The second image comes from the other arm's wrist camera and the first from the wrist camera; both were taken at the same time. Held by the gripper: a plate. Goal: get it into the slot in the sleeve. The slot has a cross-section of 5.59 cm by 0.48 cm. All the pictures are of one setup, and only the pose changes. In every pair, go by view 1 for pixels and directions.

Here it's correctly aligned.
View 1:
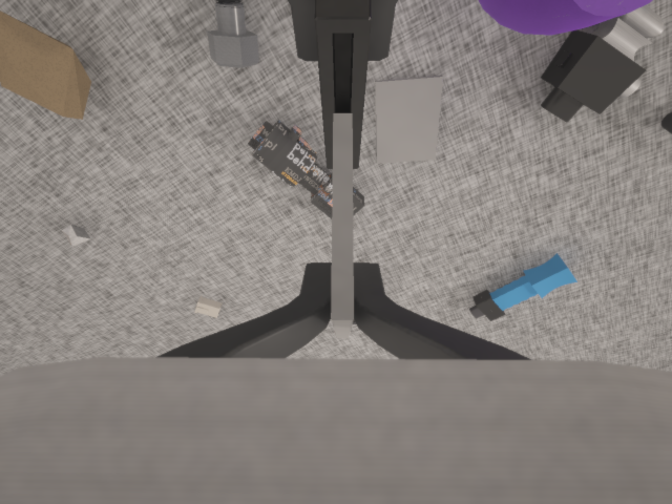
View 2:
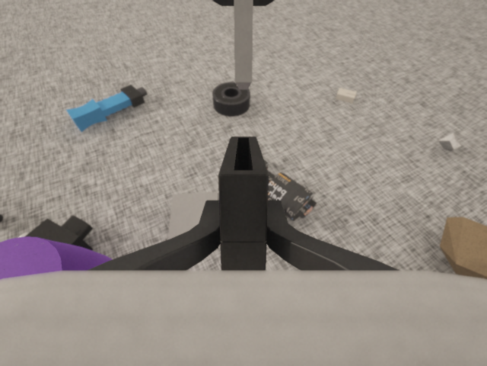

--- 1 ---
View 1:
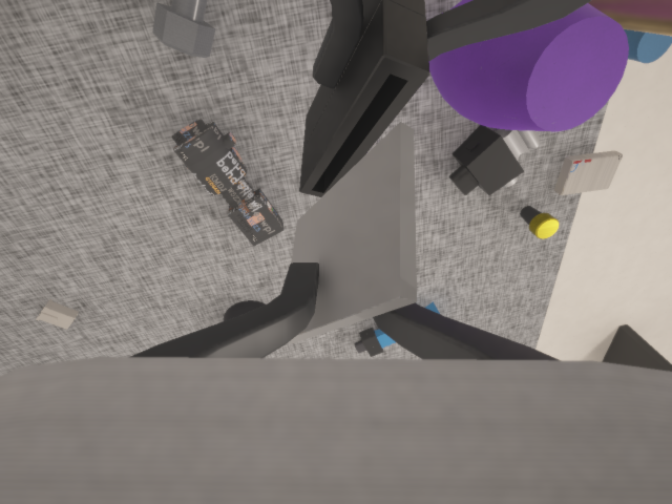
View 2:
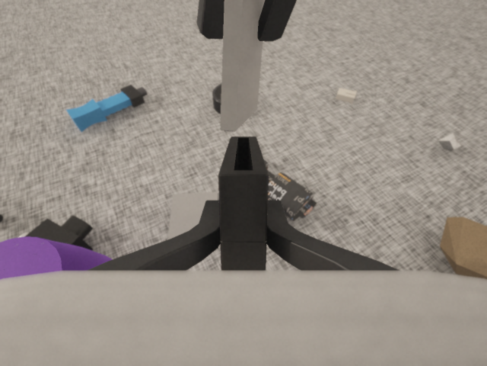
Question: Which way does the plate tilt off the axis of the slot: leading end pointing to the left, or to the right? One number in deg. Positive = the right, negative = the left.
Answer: 2.1
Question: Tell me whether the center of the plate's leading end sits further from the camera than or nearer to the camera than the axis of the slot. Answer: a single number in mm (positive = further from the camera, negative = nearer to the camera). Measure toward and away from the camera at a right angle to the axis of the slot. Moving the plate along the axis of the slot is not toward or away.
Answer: 2.5
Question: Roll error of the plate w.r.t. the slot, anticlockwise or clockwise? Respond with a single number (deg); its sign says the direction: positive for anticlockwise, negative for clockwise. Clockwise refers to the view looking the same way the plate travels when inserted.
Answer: -8.4
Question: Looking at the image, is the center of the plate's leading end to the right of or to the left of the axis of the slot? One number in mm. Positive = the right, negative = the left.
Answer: -1.1
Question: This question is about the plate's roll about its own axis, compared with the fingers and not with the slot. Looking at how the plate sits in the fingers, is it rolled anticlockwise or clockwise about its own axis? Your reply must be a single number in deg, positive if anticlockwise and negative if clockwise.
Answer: -31.7

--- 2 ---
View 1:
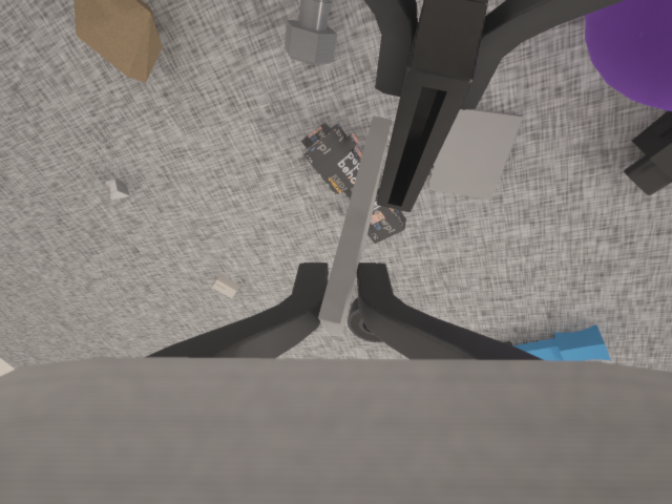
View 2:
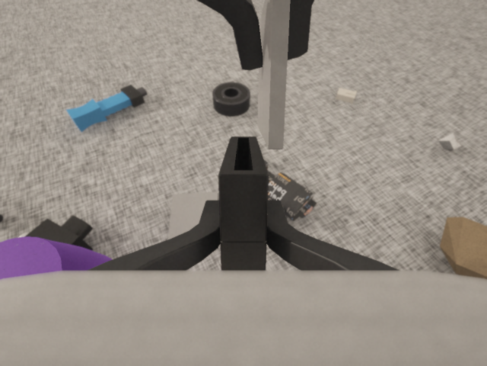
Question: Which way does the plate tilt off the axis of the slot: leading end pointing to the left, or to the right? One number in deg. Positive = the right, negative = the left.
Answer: 0.0
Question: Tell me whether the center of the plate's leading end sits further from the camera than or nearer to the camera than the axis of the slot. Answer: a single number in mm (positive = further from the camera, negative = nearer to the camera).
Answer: 5.1
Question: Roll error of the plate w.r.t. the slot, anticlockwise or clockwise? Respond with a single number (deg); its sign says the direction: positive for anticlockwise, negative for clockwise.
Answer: 0.0
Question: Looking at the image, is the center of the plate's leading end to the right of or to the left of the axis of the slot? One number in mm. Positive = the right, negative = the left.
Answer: -8.6
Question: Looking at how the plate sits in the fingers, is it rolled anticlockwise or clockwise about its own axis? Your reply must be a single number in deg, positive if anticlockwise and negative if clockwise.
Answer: 0.2

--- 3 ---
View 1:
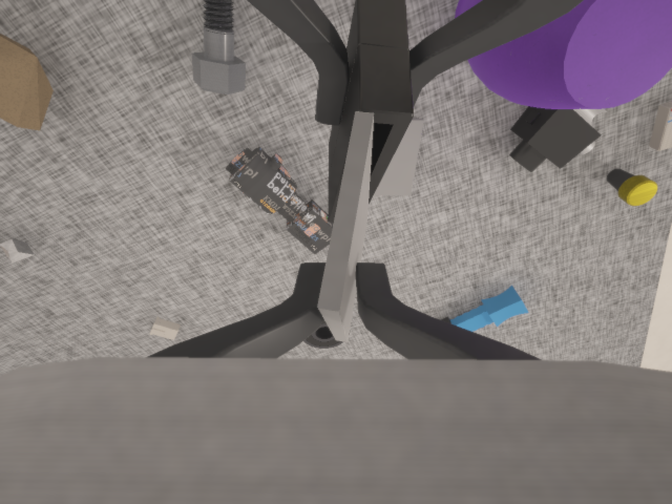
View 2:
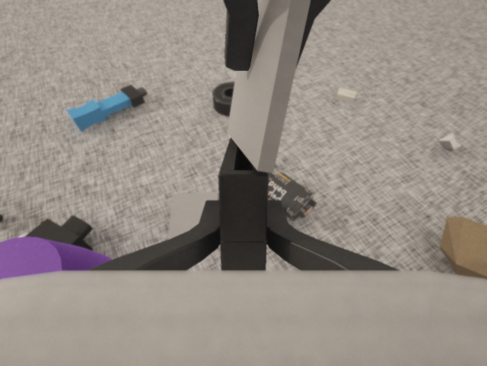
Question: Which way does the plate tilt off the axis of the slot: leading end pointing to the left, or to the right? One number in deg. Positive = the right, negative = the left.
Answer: 9.6
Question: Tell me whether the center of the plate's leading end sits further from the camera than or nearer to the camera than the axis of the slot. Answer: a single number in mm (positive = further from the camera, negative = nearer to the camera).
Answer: -5.1
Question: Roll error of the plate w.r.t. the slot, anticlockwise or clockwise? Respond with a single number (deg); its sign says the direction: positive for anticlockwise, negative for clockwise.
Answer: 10.8
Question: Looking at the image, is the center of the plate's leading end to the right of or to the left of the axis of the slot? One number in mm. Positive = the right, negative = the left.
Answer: 1.0
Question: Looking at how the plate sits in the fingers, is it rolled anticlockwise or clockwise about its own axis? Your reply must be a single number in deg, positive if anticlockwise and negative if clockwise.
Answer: 2.3

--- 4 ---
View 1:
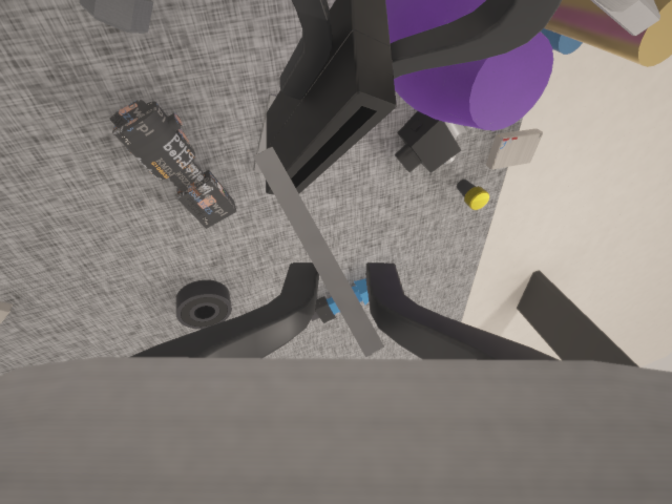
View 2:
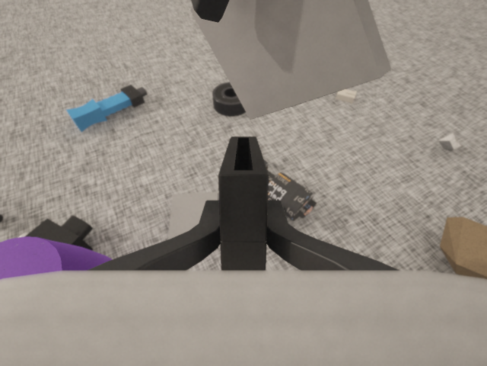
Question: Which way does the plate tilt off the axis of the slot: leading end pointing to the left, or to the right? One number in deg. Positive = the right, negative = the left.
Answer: -27.8
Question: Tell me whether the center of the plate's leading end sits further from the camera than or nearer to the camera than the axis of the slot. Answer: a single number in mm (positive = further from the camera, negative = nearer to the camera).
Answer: -15.5
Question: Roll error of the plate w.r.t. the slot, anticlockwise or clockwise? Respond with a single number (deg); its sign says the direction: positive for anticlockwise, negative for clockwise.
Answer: 31.2
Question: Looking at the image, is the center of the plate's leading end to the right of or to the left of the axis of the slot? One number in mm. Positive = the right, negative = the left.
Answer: -11.3
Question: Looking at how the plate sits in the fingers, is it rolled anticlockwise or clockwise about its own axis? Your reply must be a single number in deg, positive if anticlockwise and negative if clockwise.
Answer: -4.3
